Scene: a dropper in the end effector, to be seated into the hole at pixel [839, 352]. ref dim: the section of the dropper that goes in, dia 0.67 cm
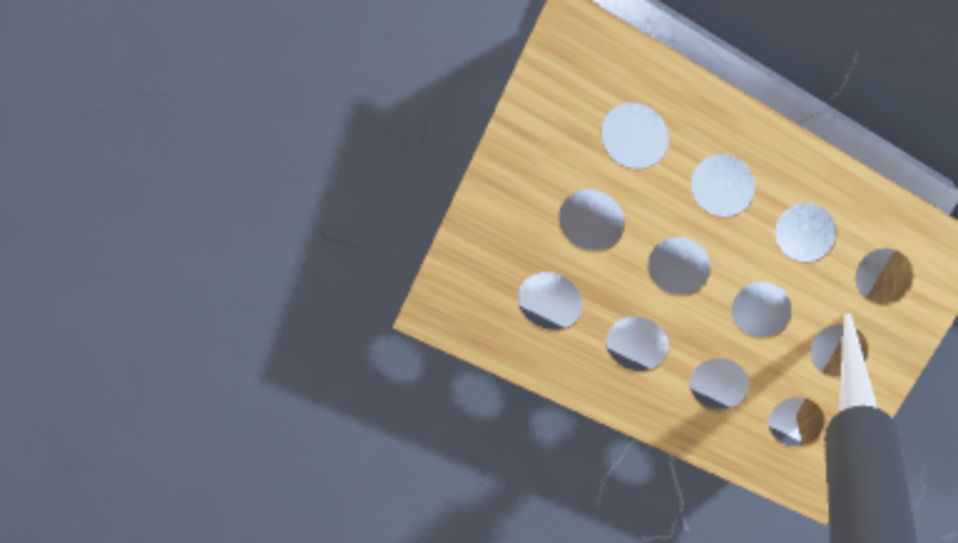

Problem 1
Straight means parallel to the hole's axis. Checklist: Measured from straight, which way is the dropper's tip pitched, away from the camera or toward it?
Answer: The tip is pitched 5° toward the camera.
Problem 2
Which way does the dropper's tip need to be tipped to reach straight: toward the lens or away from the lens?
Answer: Away from the lens, by 5°.
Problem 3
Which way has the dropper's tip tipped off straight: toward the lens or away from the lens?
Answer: Toward the lens, by 5°.
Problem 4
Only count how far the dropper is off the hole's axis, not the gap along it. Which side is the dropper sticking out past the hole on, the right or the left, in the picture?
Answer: right
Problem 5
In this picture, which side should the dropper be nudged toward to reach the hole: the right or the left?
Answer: It should be nudged toward the left.
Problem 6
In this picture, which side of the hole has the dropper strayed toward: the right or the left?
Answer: It has strayed toward the right.
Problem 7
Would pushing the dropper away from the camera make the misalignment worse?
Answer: No
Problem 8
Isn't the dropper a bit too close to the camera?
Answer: Yes
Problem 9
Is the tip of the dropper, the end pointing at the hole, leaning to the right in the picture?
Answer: Yes
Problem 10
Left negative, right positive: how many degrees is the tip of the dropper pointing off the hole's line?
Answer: 6°
